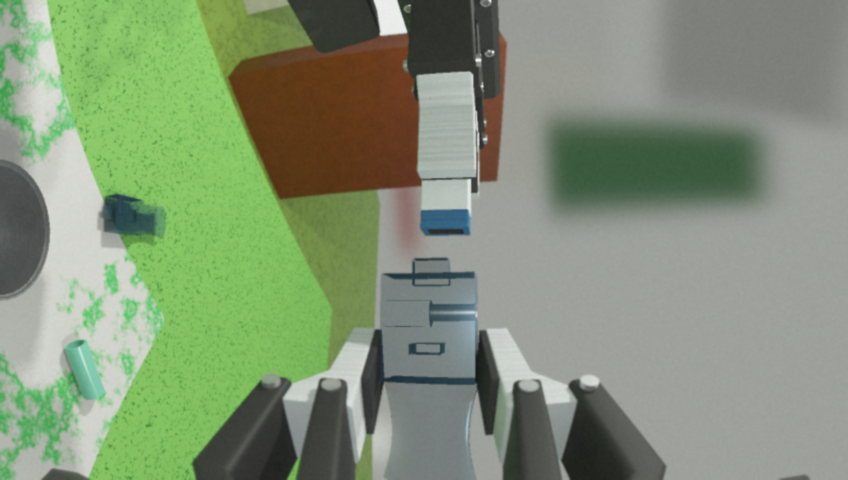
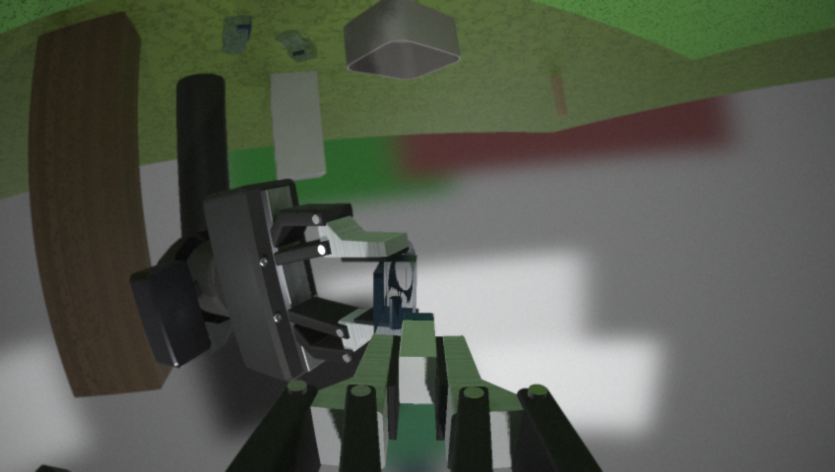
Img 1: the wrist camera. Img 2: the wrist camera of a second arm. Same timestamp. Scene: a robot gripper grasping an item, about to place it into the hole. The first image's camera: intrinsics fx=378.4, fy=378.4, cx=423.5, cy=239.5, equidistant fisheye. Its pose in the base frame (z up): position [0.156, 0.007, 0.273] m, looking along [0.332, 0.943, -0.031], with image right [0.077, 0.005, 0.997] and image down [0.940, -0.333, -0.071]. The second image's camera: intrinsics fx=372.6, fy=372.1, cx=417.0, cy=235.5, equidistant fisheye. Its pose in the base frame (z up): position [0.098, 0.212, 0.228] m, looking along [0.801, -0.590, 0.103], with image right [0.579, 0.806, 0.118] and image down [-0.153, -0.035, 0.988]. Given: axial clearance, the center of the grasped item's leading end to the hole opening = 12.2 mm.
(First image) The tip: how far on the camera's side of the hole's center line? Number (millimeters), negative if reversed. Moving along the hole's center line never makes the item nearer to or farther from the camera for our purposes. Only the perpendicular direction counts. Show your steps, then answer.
The first image: tip at (431, 259), hole at (445, 231)
The second image: tip at (391, 312), hole at (418, 333)
Let g be the gap along the axis, d the offset away from the first image's camera, and s the offset to the right in the first image
s ≈ -4.5 mm
In the first image it looks 8.9 mm out along the axis: 0.96 g + 0.28 d = 8.9
In the second image it looks -10.6 mm across the axis (right is positive): 0.99 d + 0.15 s = -10.6
Solving: g = 12.2 mm, d = -10.0 mm
Answer: 10.0

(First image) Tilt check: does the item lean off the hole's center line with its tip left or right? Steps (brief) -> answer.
Tip at (431, 259)
50 mm back along its center line: (430, 415)
If it were straight, that would be at (425, 417)
The difference has a component of 4.9 px right
At about 3.23 px/mm, that's 4.9 / 3.23 = 1.5 mm
Its rear end leans asin(1.5 / 50) = 2° that way, so its tip points left
Answer: Left

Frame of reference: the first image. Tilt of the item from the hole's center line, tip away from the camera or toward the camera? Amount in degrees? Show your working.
If it were straight, the item would be seen about 78° from end-on
It's seen about 80° from end-on
Its rear end leans 80 - 78 = 2° away from the camera, so its tip points toward the camera
Answer: 2 degrees toward

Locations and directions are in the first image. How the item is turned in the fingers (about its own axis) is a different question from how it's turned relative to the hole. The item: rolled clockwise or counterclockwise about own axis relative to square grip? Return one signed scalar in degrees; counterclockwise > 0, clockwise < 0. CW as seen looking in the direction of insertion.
10

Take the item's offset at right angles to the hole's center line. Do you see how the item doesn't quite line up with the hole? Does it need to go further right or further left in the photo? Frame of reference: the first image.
It needs to go further right.
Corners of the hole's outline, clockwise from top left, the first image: (426, 229), (462, 228), (464, 233), (429, 234)
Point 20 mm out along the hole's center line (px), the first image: (444, 288)
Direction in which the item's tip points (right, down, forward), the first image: [0.01, -0.97, 0.22]
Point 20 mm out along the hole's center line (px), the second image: (418, 311)
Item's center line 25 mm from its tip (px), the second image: (397, 291)
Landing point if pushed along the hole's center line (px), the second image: (388, 325)
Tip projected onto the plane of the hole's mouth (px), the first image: (432, 222)
